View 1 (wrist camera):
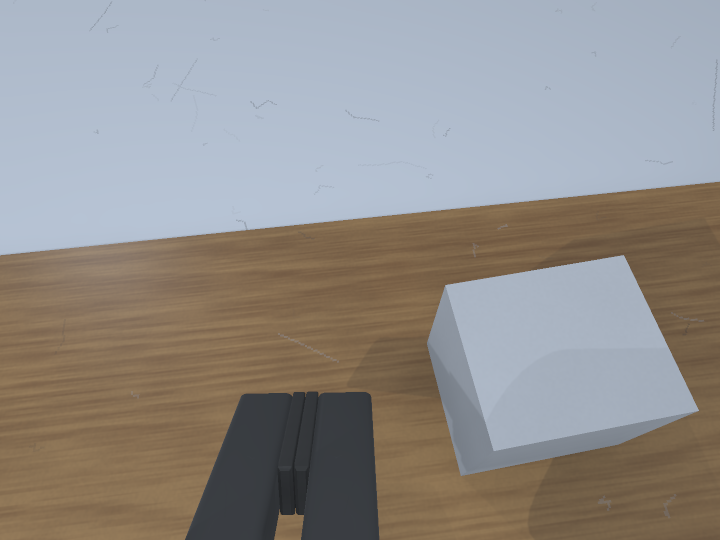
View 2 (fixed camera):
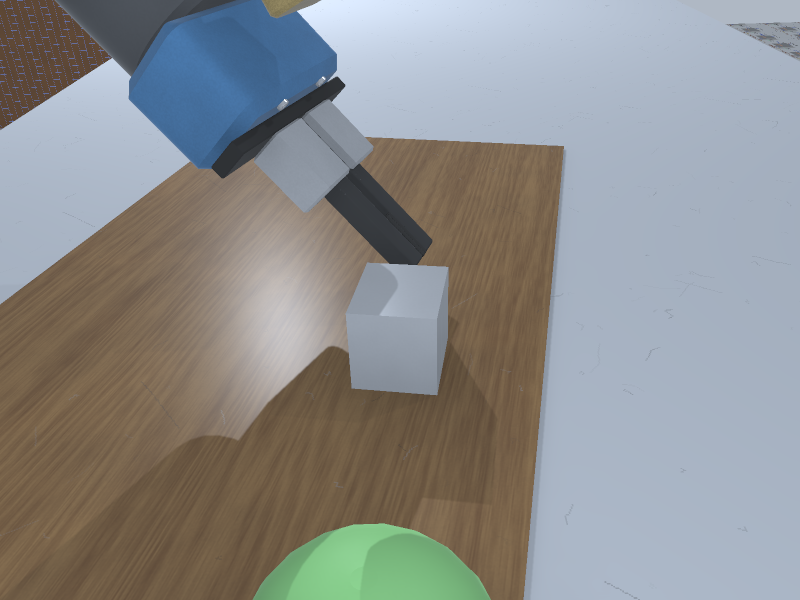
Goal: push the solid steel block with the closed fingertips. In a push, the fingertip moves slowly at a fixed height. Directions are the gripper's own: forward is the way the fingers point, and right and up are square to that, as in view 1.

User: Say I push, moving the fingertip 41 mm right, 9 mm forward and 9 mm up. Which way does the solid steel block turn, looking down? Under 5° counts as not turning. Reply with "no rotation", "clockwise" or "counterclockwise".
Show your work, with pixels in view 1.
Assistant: The push goes from (306, 411) to (509, 345).
In view 1, it goes mostly right.
The center of mass is at (538, 371). Projected to the push's height, it's at (542, 367).
The push's line passes above the center of mass.
Pushing right, above the center of mass, turns it clockwise.
Answer: clockwise
